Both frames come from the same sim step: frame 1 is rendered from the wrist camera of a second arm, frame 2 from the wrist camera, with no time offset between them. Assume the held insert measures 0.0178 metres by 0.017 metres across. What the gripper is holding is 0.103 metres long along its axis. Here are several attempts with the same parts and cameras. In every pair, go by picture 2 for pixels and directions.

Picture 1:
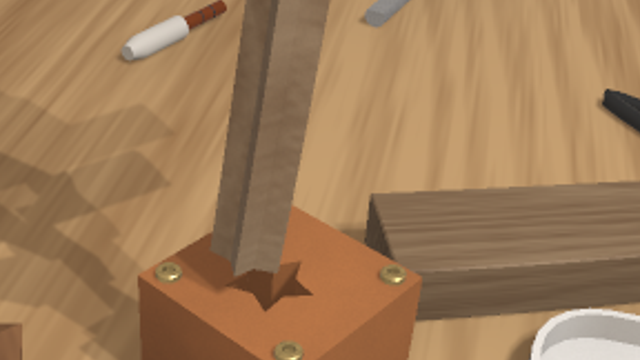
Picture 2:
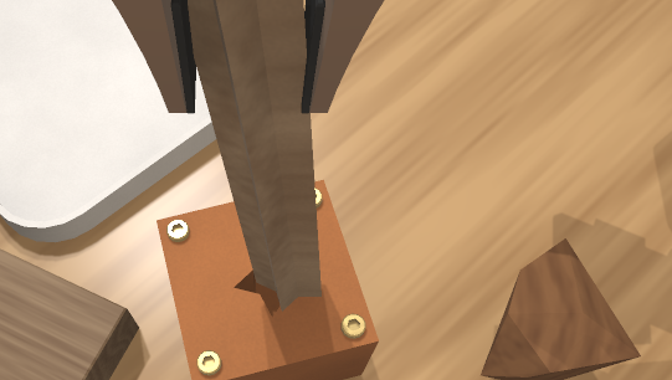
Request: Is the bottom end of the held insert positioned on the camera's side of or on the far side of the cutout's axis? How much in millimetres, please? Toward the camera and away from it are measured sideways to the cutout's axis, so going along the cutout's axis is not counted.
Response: camera's side, 3.8 mm

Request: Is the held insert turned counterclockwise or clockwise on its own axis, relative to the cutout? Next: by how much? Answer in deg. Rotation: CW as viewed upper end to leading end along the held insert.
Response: clockwise, 13°

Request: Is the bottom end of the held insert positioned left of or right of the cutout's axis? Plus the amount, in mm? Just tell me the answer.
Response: right, 4.6 mm
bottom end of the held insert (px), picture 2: [291, 280]
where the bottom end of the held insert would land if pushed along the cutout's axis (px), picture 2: [291, 290]

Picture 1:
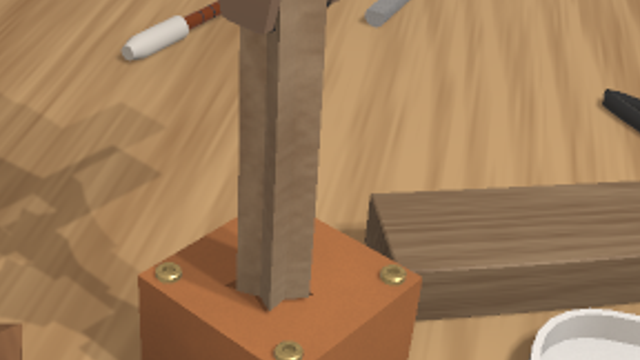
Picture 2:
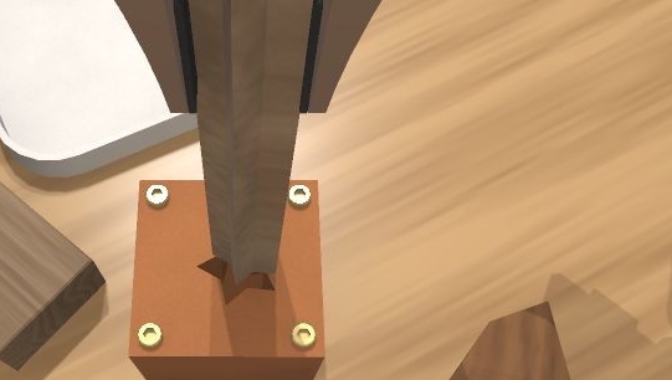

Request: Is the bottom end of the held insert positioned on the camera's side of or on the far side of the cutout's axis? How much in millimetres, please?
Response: far side, 2.9 mm

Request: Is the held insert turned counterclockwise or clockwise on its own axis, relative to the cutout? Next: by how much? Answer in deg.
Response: 0°

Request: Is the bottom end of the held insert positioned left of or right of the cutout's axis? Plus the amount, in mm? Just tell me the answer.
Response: right, 2.0 mm
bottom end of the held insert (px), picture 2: [247, 254]
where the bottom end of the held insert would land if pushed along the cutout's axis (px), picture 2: [247, 256]
